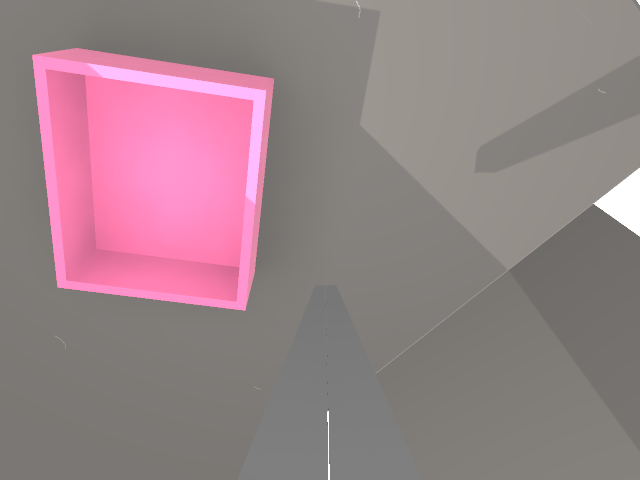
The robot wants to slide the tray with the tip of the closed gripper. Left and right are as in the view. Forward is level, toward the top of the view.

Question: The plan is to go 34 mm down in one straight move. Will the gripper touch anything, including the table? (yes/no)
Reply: no
